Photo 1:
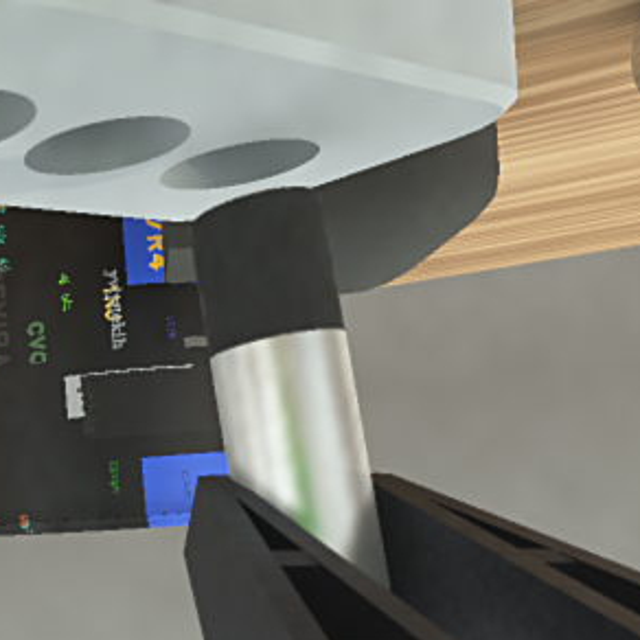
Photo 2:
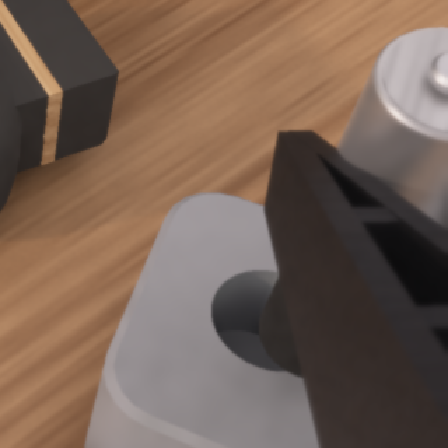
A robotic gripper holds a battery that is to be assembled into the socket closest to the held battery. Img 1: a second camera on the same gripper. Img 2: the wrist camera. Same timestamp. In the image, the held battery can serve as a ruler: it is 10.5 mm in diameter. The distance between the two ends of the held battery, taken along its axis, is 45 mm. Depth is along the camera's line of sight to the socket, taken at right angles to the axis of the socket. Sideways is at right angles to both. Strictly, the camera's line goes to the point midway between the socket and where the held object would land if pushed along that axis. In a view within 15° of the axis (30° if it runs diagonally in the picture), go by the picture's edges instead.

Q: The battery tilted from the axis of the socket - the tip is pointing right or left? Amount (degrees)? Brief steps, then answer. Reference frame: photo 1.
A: Tip at (252, 209)
20 mm back along its center line: (291, 436)
If it were straight, that would be at (267, 439)
The difference has a component of 23.2 px right
At about 13.01 px/mm, that's 23.2 / 13.01 = 1.8 mm
Its tail end leans asin(1.8 / 20) = 5° that way, so its tip points left
Final answer: Left, 5°

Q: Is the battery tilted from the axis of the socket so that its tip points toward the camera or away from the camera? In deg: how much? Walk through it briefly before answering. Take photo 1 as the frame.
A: If it were straight, the battery would be seen about 77° from end-on
It's seen about 74° from end-on
Its tail end leans 77 - 74 = 3° toward the camera, so its tip points away from the camera
Final answer: Away, 3°

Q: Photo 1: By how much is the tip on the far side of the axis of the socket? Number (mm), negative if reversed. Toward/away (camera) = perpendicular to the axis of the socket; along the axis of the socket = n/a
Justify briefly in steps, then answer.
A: Photo 1: tip at (252, 209), socket at (237, 166)
Photo 2: tip at (309, 335), socket at (271, 319)
Let g be the gap along the axis, d the offset away from photo 1's camera, and s the offset to the right in photo 1
s ≈ 1.0 mm
In photo 1 it looks 3.8 mm out along the axis: 0.96 g + 0.26 d = 3.8
In photo 2 it looks 4.1 mm across the axis (right is positive): -0.86 d - 0.51 s = 4.1
Solving: g = 5.4 mm, d = -5.4 mm
Final answer: -5.4

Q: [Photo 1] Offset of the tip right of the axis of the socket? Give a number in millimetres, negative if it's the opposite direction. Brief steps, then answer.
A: Tip at (252, 209), socket at (237, 166)
Gap along the axis ≈ 5.3 mm
Pushed straight in, it lands at (248, 147)
Its miss has a component of 12.1 px right
Scale that way ≈ 12.59 px/mm
Offset = 12.1 / 12.59 = 1.0 mm
Final answer: 1.0

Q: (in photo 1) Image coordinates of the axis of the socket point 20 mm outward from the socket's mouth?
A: (252, 384)

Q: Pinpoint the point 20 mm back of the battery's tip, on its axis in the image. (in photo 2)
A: (361, 244)

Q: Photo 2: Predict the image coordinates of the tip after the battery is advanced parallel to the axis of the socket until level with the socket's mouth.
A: (296, 359)

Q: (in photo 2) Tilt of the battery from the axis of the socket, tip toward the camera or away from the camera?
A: Away
